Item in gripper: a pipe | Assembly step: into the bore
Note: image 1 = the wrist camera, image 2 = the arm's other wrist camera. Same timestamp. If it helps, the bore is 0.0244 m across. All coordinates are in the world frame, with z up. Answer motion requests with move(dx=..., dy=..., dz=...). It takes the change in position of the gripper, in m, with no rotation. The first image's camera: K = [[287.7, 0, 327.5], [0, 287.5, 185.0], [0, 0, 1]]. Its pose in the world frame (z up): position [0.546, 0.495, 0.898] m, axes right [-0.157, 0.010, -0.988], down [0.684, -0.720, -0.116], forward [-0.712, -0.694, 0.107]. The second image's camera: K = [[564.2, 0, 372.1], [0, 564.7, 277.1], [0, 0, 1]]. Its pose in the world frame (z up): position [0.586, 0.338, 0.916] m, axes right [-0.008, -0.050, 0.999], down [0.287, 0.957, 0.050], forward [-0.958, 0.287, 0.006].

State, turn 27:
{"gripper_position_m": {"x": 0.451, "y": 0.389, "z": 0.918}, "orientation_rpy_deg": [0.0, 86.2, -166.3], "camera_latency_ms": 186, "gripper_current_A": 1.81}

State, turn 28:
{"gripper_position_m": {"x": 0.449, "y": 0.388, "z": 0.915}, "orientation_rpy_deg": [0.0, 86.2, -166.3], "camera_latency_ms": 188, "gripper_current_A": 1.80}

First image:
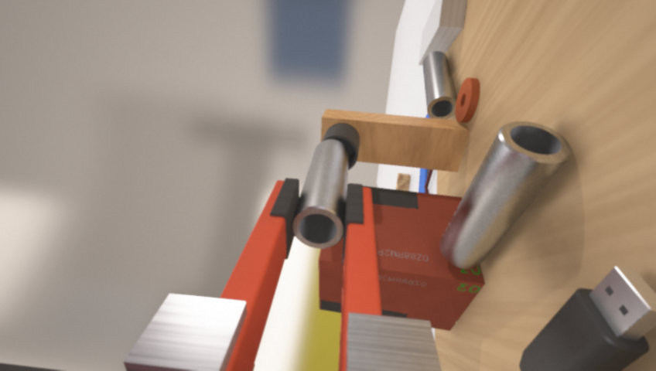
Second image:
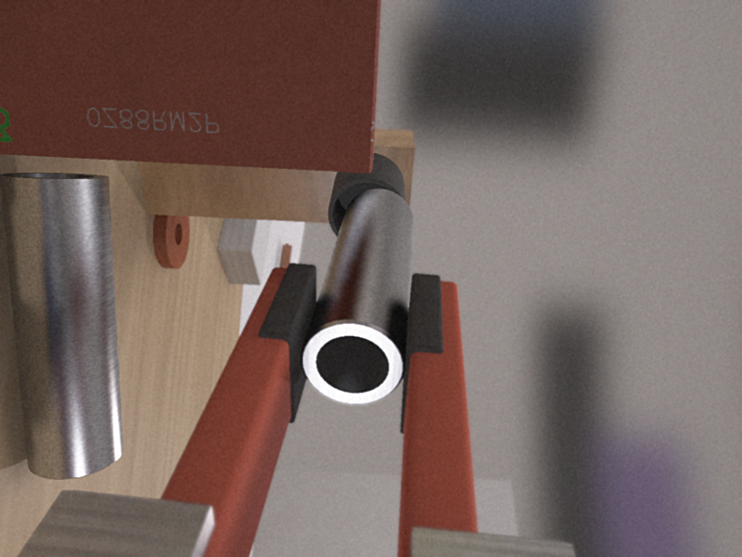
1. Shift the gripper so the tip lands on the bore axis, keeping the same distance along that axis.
move(dx=0.000, dy=0.000, dz=-0.004)
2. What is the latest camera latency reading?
188 ms
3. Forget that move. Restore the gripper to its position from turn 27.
move(dx=0.002, dy=0.001, dz=0.003)
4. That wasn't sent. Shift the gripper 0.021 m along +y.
move(dx=0.000, dy=0.021, dz=0.000)
